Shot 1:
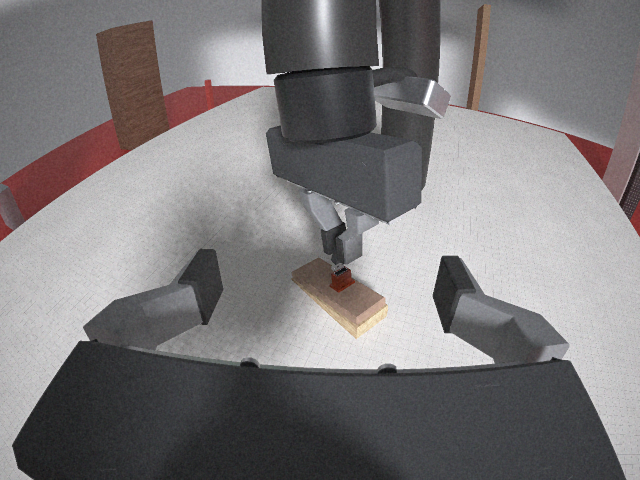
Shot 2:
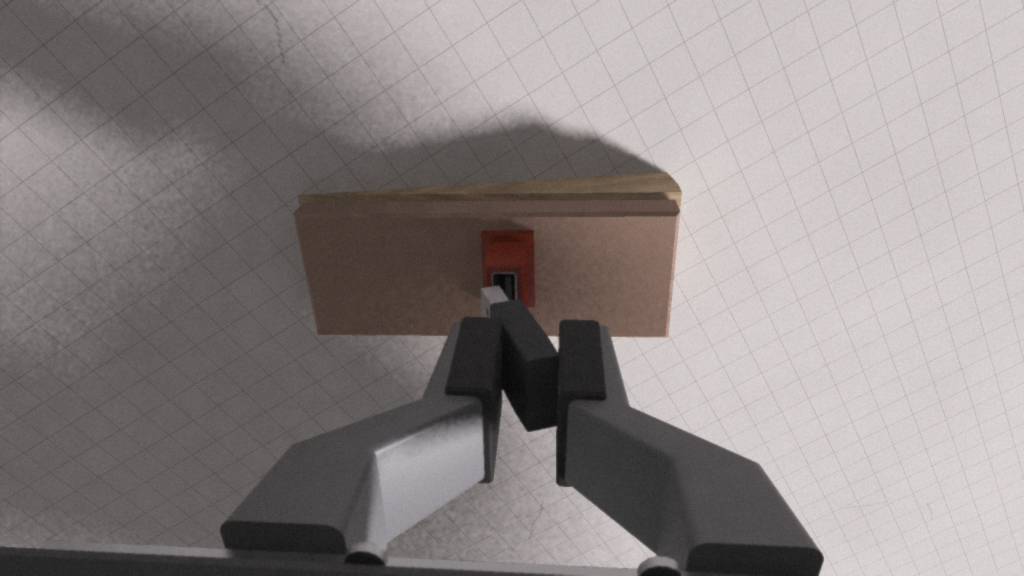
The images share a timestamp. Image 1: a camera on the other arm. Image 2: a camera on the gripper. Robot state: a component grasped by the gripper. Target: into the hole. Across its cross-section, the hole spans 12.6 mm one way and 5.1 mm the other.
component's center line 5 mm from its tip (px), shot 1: (338, 264)
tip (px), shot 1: (337, 267)

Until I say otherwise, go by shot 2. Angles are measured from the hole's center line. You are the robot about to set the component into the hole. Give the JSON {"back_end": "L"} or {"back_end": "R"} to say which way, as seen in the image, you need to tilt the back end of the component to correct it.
{"back_end": "L"}

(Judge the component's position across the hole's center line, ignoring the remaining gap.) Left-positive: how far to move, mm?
-3 mm

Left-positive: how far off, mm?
3 mm
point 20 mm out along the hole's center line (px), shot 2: (497, 344)
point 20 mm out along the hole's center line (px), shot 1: (339, 253)

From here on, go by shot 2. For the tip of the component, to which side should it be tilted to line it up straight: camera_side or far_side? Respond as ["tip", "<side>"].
["tip", "camera_side"]
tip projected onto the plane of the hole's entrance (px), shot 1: (337, 270)
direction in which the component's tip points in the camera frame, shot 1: [-0.15, 0.69, 0.71]
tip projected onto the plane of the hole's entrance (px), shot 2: (491, 302)
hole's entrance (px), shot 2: (504, 297)
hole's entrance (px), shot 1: (341, 271)
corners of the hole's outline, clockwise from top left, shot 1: (334, 273), (344, 267), (347, 269), (337, 275)

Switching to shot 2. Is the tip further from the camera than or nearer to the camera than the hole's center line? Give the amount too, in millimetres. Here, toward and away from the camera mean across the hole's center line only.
further, 2 mm
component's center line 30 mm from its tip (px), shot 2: (533, 378)

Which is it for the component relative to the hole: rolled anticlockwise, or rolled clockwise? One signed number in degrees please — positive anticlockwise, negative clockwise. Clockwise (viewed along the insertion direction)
-1.5
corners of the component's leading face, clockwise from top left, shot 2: (480, 287), (499, 285), (500, 330), (481, 333)
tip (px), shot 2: (490, 309)

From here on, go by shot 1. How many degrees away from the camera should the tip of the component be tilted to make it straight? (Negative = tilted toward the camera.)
-15.7°

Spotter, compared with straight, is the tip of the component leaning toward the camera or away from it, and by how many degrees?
Away from the camera, 15.7°
